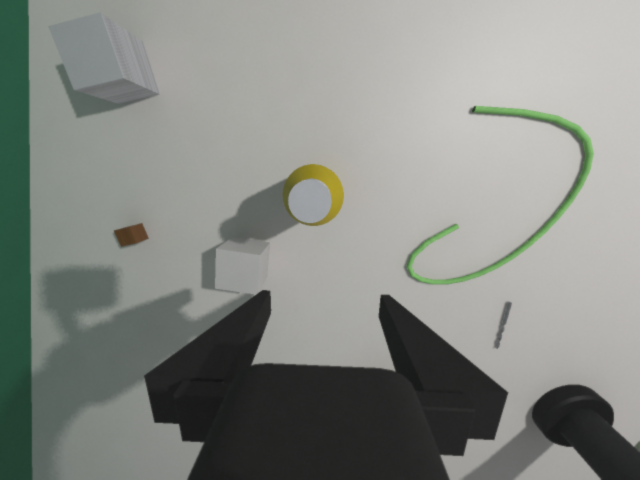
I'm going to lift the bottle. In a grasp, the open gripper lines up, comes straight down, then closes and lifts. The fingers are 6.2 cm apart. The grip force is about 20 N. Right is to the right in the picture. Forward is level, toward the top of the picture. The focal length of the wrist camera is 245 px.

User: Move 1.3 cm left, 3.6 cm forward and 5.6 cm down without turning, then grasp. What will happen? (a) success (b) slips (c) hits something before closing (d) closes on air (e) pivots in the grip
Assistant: b

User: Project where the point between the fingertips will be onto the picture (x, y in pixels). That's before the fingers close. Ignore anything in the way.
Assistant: (309, 221)

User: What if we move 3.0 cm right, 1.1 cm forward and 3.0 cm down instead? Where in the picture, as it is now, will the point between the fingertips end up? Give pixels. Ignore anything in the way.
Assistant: (370, 266)

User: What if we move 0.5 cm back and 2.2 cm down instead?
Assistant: (324, 292)

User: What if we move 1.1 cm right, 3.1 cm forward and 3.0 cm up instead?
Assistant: (349, 275)

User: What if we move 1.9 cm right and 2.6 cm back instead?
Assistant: (355, 342)

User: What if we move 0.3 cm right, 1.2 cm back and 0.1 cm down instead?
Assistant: (330, 320)

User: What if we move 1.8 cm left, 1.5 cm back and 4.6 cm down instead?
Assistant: (302, 288)

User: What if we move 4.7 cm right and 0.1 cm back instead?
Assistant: (407, 306)

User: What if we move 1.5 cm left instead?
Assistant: (298, 302)
